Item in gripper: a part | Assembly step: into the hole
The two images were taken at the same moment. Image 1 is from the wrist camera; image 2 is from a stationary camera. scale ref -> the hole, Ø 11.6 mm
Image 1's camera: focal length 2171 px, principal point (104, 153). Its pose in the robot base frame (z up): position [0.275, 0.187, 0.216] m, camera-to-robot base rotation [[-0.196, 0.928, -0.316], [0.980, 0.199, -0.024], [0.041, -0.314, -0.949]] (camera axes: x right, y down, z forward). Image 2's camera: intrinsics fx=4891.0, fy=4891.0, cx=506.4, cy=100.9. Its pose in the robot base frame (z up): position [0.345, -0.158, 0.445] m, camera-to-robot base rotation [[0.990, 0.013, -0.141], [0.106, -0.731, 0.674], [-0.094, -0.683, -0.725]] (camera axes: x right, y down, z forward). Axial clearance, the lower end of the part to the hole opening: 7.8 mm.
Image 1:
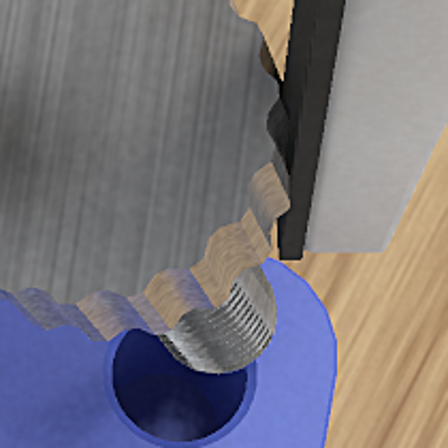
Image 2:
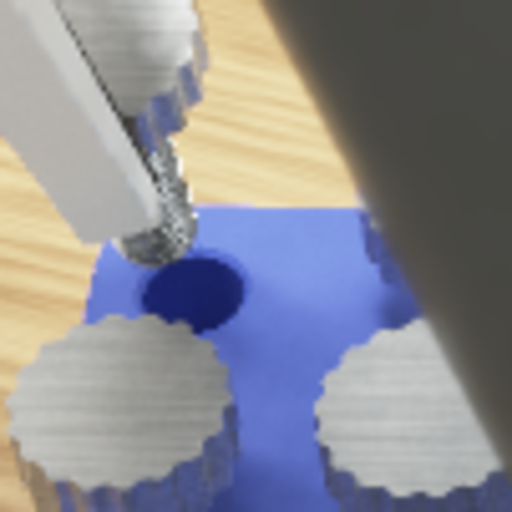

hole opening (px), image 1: (180, 372)
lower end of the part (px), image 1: (219, 317)
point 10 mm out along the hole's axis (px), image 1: (189, 345)
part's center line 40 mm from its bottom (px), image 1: (112, 155)
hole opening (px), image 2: (192, 291)
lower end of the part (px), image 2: (155, 230)
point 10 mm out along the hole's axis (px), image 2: (179, 231)
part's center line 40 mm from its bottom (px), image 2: (95, 60)
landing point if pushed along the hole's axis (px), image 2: (166, 276)
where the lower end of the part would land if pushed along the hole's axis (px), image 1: (211, 339)
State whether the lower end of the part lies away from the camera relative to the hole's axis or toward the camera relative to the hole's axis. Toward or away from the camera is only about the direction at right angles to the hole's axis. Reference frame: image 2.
away
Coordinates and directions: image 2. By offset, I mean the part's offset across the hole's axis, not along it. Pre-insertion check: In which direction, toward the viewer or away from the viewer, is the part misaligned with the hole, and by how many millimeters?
Away from the viewer, 3.0 mm
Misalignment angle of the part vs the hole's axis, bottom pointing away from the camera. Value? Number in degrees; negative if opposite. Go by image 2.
+15
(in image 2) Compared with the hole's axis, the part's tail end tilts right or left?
left
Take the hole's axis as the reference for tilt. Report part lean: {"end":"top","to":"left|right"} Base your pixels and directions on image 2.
{"end":"top","to":"left"}
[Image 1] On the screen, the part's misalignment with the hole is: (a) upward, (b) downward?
(a) upward
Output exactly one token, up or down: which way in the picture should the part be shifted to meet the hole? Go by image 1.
down
